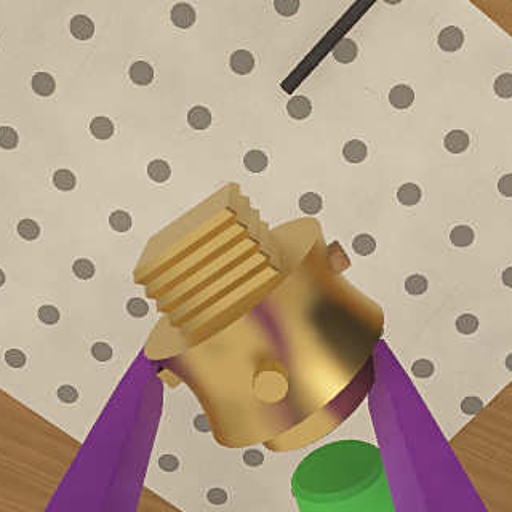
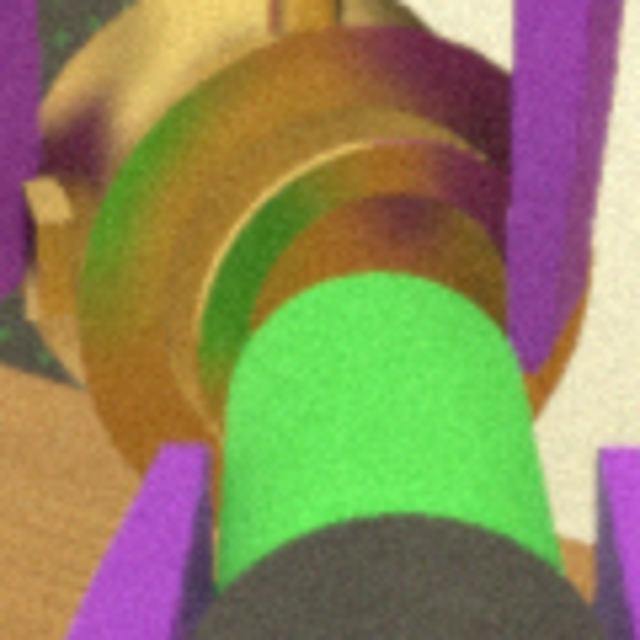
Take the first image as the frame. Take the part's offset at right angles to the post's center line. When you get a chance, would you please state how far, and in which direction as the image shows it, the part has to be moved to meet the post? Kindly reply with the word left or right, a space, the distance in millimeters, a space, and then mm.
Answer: left 0.9 mm
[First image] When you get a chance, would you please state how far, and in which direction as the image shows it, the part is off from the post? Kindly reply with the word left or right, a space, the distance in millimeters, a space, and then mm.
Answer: right 0.9 mm
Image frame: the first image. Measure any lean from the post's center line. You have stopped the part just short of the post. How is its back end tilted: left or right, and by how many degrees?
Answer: Left, 19°
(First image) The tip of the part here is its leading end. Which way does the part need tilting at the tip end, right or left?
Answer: Left
